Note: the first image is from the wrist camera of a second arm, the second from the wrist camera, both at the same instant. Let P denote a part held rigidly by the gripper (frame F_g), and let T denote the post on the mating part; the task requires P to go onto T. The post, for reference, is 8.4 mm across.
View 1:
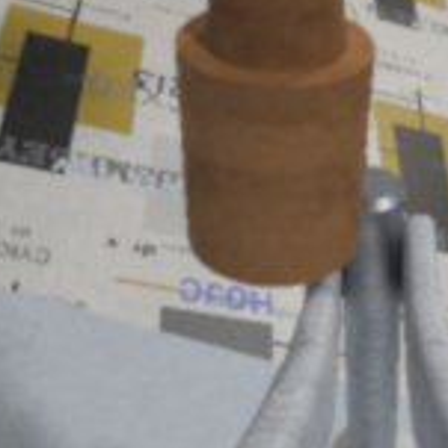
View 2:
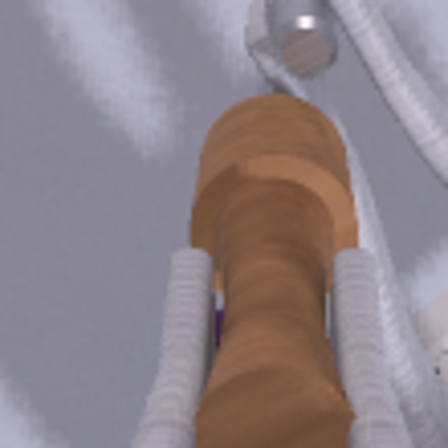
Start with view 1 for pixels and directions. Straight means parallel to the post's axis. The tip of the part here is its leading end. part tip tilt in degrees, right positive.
-5

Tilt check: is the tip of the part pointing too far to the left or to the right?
left

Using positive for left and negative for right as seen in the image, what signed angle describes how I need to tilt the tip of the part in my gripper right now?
-5°

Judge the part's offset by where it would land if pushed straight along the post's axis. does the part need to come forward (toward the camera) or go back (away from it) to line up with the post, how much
back, 10 mm

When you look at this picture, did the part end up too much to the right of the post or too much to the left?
left

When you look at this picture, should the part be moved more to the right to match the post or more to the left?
right

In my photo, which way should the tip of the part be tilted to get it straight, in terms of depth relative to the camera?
Away from the camera

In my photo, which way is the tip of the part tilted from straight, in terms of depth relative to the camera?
Toward the camera
